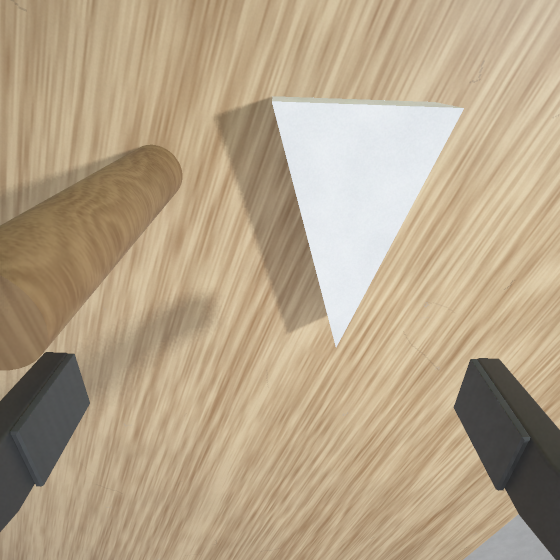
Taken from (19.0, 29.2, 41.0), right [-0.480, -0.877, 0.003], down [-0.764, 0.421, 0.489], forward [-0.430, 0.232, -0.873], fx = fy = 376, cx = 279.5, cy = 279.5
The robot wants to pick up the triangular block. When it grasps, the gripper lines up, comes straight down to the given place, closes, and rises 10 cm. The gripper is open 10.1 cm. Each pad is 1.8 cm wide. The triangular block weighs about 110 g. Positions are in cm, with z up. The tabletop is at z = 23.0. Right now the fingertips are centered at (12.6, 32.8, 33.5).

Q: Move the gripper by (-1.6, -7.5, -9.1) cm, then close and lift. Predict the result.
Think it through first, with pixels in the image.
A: Open fingertips: (326, 194) and (549, 199)
Their height above the table: 1.4 cm
Way in: a finger hits the triangular block at (325, 225).
Answer: A finger hits the triangular block on the way in.

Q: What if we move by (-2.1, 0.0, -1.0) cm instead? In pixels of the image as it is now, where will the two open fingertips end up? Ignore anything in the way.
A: (145, 400) and (466, 404)

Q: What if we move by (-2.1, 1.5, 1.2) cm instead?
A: (74, 479) and (444, 482)
